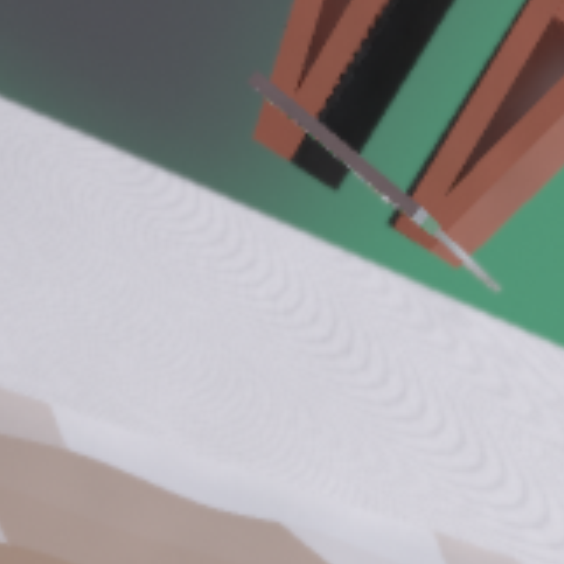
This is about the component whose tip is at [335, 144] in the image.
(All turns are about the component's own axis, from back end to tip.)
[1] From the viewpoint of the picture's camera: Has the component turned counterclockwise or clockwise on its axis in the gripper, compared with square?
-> Clockwise

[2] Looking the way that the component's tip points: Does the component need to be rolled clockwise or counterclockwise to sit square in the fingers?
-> Clockwise

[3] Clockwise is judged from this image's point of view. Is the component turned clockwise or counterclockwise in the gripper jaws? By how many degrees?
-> Clockwise, 7 degrees

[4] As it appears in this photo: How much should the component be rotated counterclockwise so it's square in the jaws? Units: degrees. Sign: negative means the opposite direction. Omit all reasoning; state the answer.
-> 7
